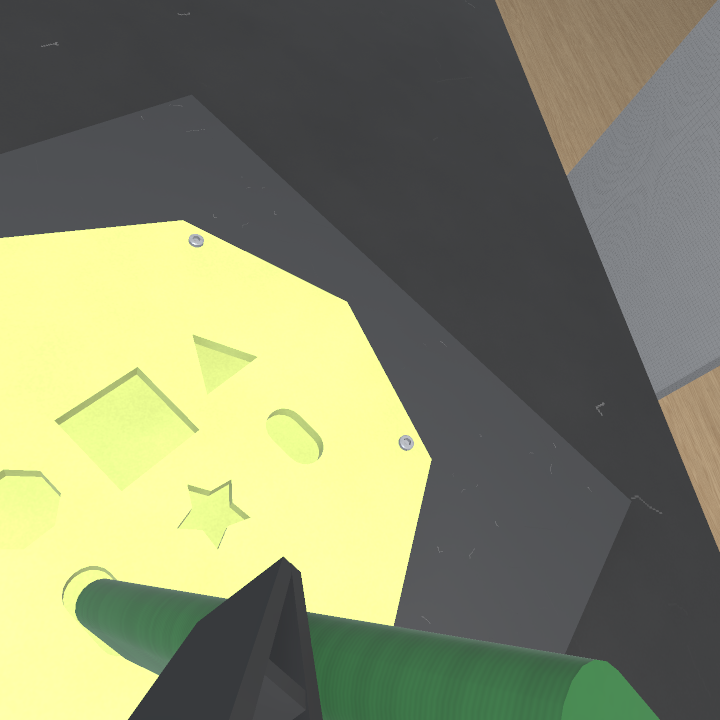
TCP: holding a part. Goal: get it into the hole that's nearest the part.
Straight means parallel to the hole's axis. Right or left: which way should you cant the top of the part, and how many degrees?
Left, 18.3 degrees

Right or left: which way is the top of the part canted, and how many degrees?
Right, 18.3 degrees

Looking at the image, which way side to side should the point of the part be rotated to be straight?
Right

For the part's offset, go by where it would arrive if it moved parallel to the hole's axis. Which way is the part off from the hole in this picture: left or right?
right

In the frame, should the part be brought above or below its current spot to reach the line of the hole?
Above

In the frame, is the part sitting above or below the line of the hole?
Below

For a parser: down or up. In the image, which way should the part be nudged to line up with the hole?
up

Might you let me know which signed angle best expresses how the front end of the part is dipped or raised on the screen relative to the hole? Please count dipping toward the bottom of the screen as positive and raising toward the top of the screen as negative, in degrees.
-11.0°

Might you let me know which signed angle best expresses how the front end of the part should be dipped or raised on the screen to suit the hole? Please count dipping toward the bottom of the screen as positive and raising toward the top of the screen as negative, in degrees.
+11.0°

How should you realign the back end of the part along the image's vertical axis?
Tilt it up

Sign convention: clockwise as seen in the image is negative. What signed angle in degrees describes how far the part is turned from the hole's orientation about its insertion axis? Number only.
9.3
